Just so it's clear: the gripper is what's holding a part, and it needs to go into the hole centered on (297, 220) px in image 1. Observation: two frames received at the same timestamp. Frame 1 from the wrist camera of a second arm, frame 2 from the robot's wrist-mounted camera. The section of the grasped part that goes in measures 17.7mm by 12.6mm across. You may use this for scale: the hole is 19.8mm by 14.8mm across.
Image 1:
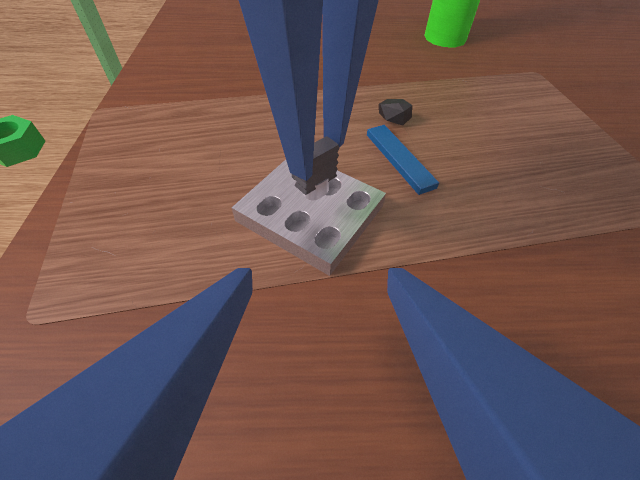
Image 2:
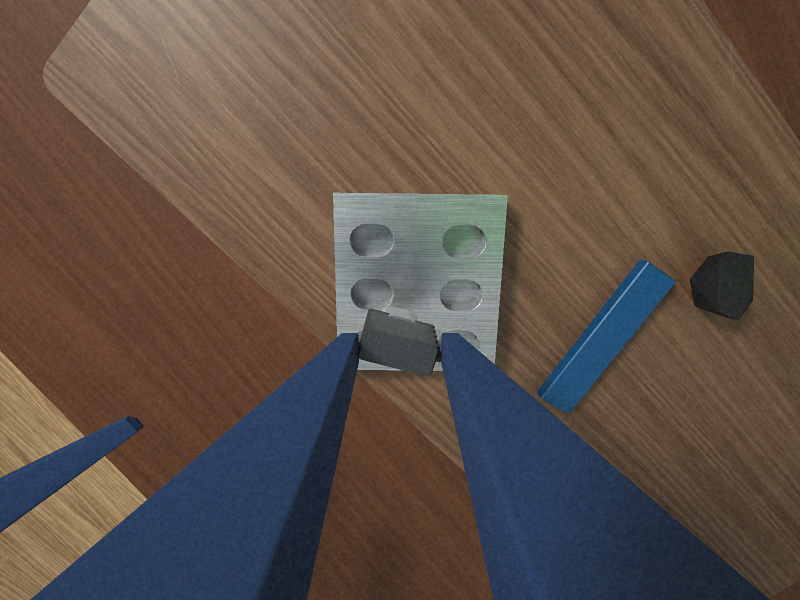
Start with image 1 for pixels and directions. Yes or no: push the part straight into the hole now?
No. Turn the part 15° anticlockwise, as seen from its back end. Shift the part 12.7 mm to the left and 6.5 mm nearer to the camera. Then slide it straight in.
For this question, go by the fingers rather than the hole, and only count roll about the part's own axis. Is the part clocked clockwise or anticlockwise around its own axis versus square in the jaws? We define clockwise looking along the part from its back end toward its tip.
Clockwise
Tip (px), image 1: (315, 192)
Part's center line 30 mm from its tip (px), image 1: (316, 156)
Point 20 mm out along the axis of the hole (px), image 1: (296, 201)
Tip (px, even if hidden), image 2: (398, 322)
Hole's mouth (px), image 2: (371, 294)
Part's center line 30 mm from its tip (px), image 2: (398, 348)
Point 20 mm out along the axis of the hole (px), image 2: (368, 305)
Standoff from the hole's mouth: 21.7 mm
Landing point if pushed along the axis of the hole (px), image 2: (398, 308)
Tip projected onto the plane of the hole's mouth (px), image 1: (315, 213)
